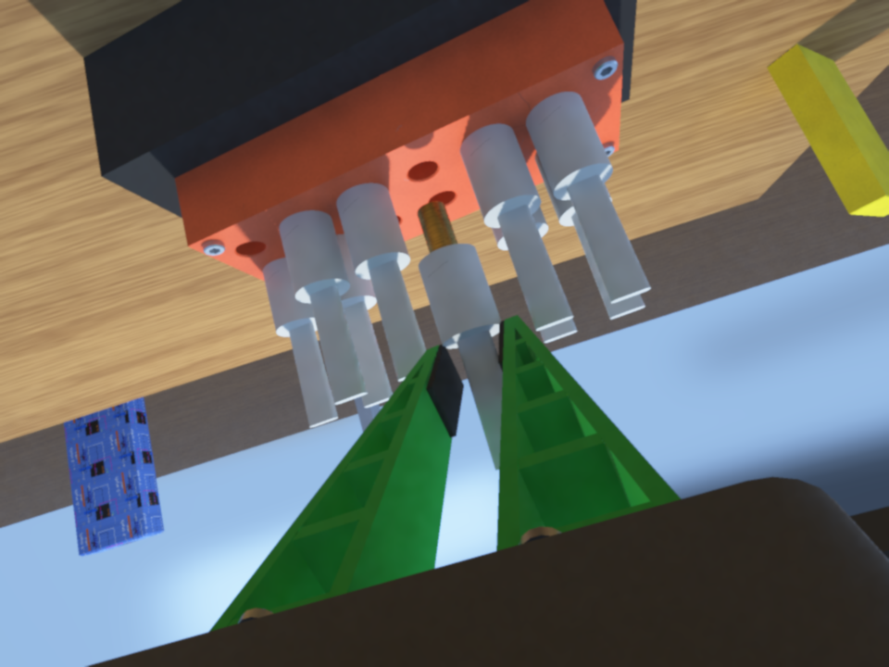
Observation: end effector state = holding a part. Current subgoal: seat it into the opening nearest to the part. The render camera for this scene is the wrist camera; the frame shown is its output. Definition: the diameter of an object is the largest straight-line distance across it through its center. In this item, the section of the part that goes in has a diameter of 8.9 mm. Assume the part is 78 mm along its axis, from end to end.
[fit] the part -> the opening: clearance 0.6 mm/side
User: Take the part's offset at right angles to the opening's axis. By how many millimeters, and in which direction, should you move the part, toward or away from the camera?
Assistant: 6.1 mm away from the camera

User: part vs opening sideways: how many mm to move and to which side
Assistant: 1.5 mm, right

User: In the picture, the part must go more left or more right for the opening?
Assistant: More right
